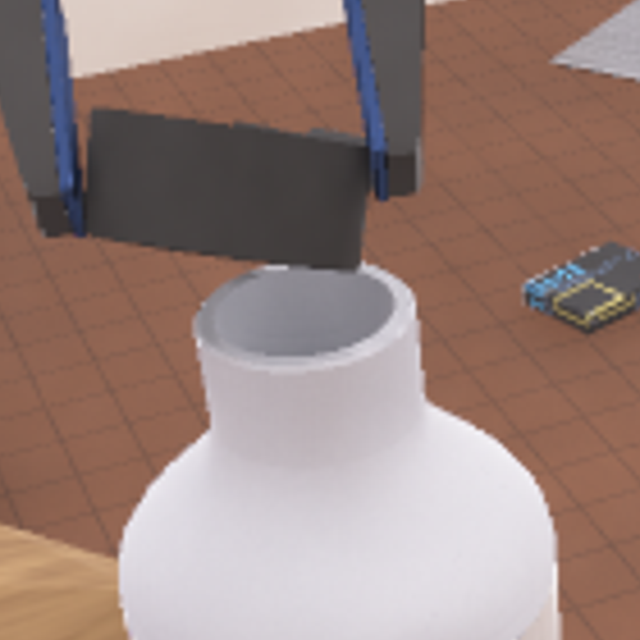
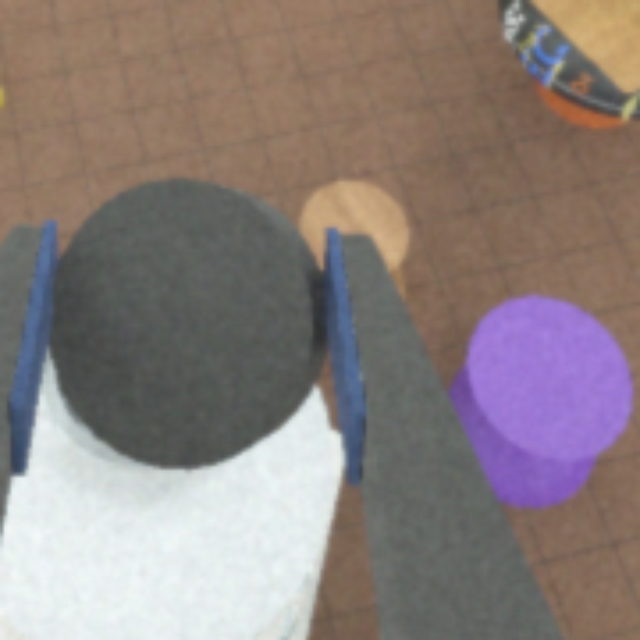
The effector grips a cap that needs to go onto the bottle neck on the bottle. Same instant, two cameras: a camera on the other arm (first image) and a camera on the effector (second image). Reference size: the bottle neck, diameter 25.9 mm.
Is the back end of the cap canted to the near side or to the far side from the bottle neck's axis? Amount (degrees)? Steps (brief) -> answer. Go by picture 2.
Leading end at (205, 315)
10 mm back along its center line: (184, 318)
If it were straight, that would be at (206, 280)
The difference has a component of 33.5 px to the near side
At about 8.39 px/mm, that's 33.5 / 8.39 = 4.0 mm
Its back end leans asin(4.0 / 10) = 24° that way, so its leading end points to the far side
So: 24 deg to the near side
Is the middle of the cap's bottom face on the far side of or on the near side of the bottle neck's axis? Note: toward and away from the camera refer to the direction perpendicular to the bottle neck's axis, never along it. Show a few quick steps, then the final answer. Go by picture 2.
Picture 2: leading end at (205, 315), bottle neck at (138, 362)
Picture 1: leading end at (221, 251), bottle neck at (304, 309)
Let g be the gap along the axis, d the offset away from picture 2's camera, and s the offset to the right in picture 2
s ≈ 8.4 mm
In picture 2 it looks 4.8 mm out along the axis: 0.35 g + 0.93 d - 0.06 s = 4.8
In picture 1 it looks 7.4 mm out along the axis: 0.87 g - 0.48 d - 0.02 s = 7.4
Solving: g = 9.8 mm, d = 2.0 mm
So: far side
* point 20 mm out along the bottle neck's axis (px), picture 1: (282, 149)
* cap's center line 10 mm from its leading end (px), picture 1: (230, 160)
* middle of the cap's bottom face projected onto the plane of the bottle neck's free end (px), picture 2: (203, 346)
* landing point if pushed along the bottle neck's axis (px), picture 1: (234, 328)
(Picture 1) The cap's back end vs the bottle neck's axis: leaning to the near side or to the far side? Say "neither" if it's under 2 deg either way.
far side
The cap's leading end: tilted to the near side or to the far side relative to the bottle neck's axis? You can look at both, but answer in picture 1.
near side
